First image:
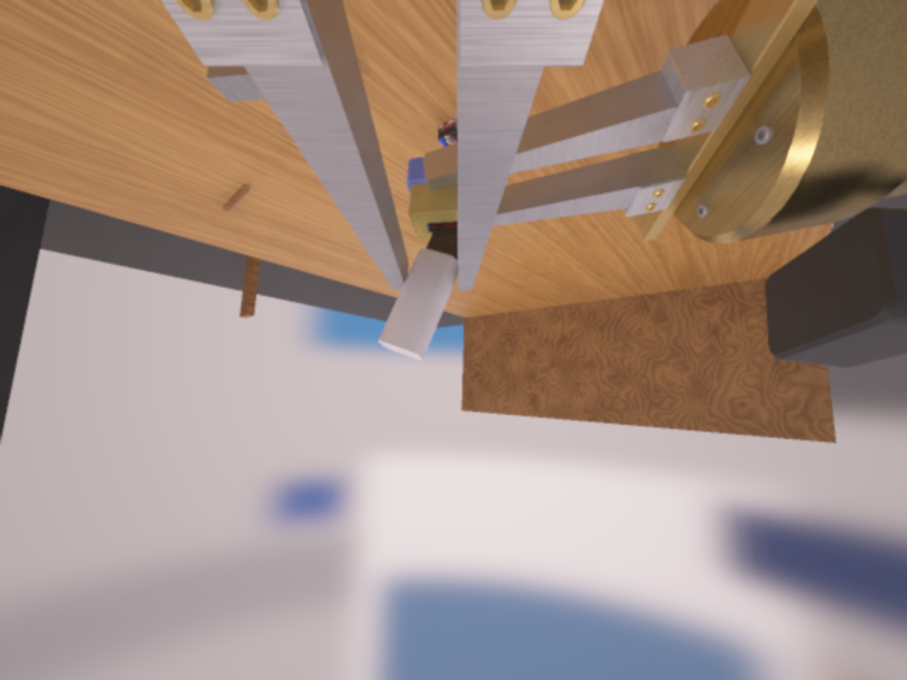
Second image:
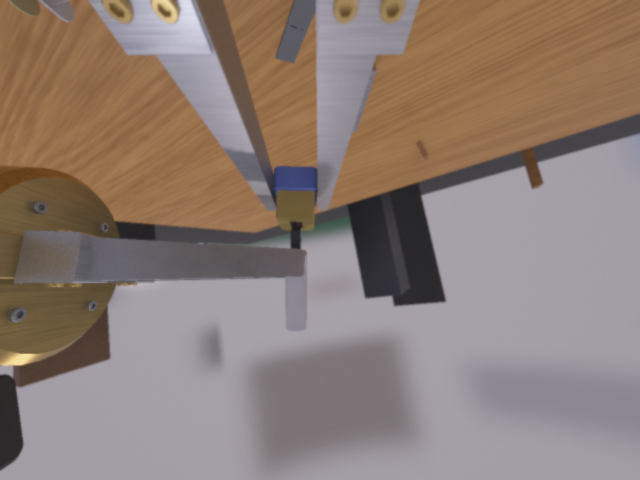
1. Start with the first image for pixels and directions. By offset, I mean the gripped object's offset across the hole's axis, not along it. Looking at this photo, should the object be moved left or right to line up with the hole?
It should be moved left.

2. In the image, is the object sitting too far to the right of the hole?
Yes

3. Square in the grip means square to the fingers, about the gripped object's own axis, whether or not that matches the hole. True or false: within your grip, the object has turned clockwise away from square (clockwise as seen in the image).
False

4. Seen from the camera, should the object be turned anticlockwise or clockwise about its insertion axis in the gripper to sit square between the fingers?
Clockwise

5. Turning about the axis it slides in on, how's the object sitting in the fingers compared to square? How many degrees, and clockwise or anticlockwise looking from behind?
6.7 degrees anticlockwise

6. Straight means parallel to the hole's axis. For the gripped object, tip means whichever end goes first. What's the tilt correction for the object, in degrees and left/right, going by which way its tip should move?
19.6° left

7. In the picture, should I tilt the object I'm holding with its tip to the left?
Yes

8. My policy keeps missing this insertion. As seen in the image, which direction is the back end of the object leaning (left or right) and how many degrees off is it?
Left, 19.6 degrees

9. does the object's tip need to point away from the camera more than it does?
yes
